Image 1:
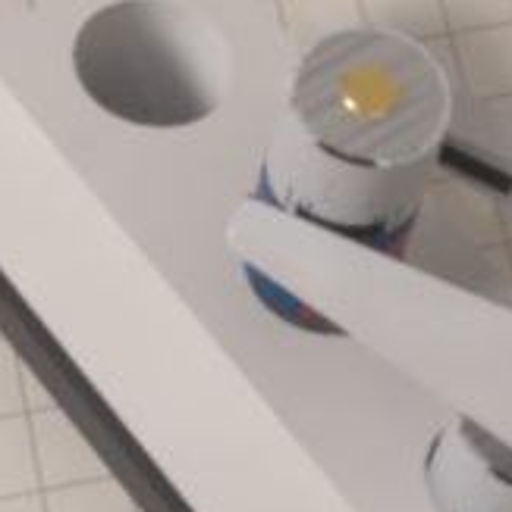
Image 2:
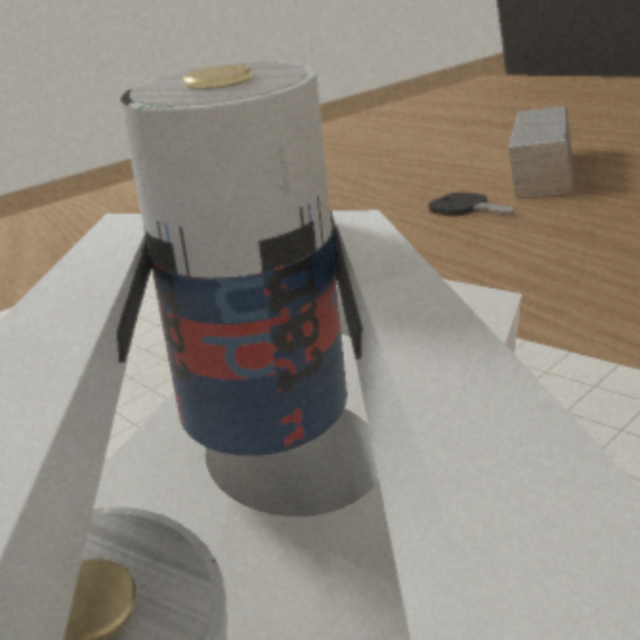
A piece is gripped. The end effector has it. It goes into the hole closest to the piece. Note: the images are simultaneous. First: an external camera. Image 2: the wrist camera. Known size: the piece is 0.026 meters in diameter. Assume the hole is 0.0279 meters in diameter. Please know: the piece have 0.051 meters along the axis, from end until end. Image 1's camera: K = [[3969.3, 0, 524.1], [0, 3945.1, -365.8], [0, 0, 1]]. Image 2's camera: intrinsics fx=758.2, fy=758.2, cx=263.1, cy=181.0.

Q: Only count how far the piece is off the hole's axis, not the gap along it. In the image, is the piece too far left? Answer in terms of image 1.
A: Yes

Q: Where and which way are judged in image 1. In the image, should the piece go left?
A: No

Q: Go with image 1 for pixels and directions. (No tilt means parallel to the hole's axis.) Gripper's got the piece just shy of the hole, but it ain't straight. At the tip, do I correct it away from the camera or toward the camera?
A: Toward

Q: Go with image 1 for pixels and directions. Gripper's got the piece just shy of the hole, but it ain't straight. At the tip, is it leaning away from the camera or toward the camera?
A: Away

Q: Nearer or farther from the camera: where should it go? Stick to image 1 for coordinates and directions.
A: farther
